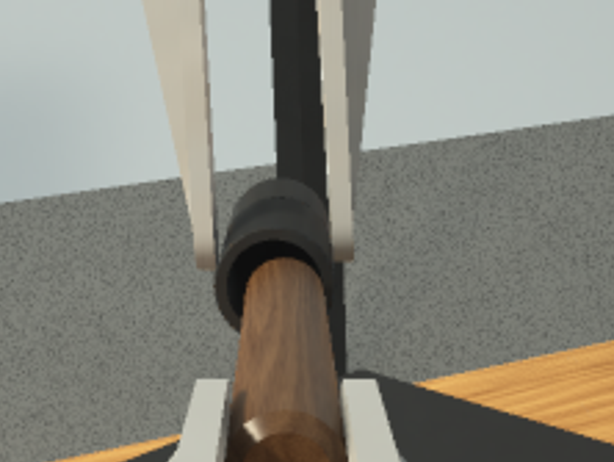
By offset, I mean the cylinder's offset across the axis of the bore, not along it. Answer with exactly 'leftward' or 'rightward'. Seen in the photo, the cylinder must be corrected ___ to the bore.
leftward

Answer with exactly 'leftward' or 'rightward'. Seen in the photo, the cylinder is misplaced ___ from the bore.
rightward

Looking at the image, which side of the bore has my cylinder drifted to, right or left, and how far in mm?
Right, 2.0 mm
